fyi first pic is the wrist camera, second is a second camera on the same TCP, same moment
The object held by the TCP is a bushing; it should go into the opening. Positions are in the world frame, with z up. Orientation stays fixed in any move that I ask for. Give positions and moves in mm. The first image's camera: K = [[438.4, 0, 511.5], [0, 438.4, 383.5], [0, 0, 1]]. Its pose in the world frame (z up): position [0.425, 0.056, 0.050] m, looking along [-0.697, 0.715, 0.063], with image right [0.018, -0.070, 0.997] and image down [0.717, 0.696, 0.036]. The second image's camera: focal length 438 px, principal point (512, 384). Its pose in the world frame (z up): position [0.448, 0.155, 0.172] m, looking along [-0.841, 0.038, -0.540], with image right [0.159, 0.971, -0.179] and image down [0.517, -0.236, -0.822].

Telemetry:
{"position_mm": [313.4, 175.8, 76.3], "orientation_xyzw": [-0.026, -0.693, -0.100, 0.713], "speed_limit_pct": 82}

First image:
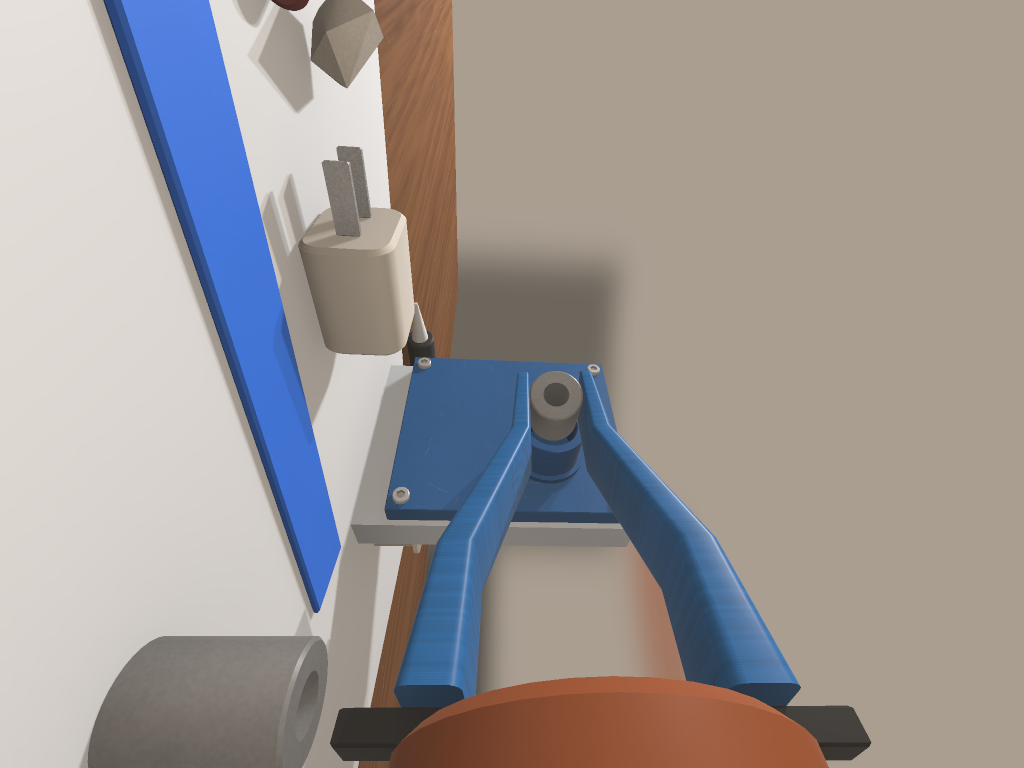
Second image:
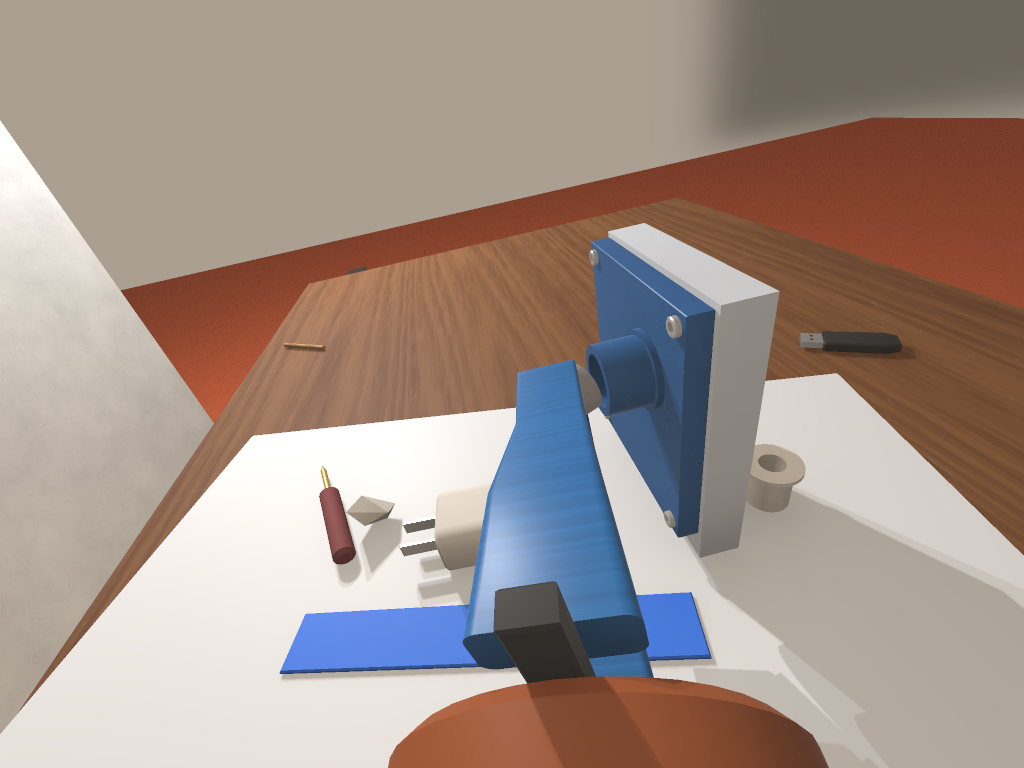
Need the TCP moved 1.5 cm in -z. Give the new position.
[313.4, 175.8, 61.3]
